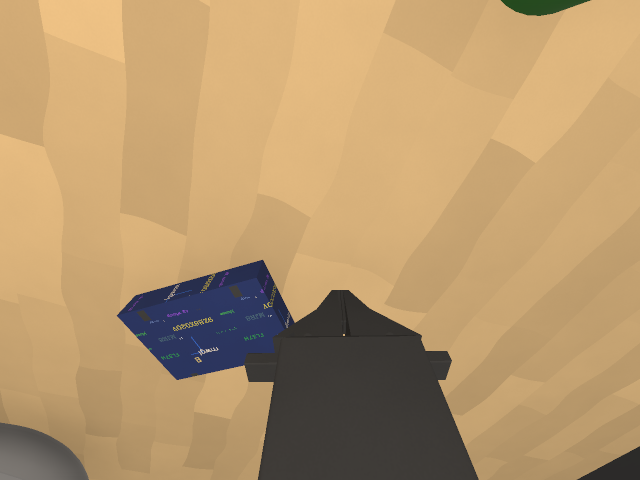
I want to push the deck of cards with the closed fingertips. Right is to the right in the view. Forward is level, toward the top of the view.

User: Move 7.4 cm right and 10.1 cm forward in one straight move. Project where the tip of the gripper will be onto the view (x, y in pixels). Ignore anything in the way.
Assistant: [513, 119]

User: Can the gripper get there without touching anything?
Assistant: Yes
